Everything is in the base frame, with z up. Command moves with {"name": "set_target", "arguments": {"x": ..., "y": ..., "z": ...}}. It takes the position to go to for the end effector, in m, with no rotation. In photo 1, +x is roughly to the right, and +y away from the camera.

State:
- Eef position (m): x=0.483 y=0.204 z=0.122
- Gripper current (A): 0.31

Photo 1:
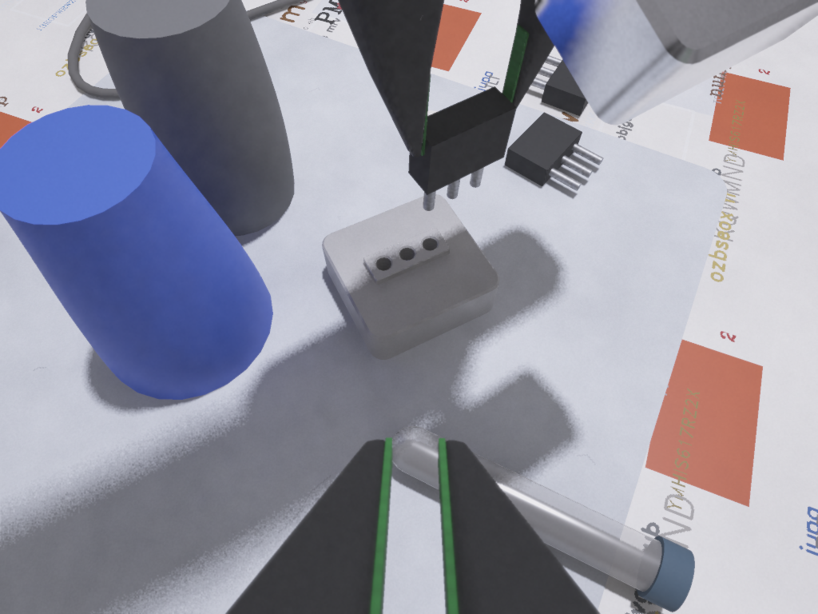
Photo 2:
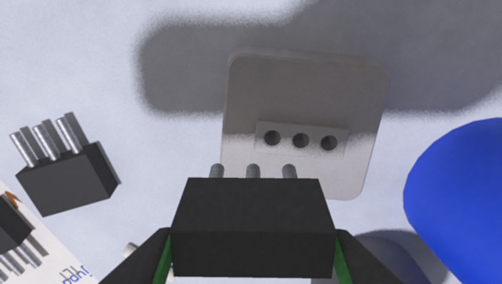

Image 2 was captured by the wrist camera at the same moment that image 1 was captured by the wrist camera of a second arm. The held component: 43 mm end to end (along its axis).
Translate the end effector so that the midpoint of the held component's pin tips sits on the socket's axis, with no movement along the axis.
{"name": "set_target", "arguments": {"x": 0.464, "y": 0.196, "z": 0.122}}
